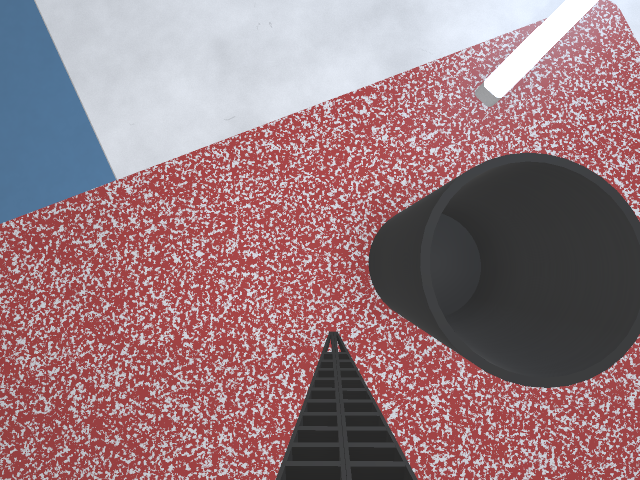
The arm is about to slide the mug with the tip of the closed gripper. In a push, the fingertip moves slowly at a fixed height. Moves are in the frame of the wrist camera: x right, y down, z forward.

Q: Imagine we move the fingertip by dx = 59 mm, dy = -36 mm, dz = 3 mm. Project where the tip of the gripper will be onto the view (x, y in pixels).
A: (417, 280)

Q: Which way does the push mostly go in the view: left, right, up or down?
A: right

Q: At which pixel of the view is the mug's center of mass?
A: (464, 267)

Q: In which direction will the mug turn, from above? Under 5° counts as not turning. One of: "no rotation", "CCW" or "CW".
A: no rotation

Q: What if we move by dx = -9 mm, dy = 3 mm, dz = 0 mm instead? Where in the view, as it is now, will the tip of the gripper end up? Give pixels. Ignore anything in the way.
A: (320, 337)

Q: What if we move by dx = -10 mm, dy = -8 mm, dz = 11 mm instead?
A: (319, 317)

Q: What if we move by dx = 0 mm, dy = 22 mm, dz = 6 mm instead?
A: (332, 361)

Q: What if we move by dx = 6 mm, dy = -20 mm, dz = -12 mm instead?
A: (344, 310)
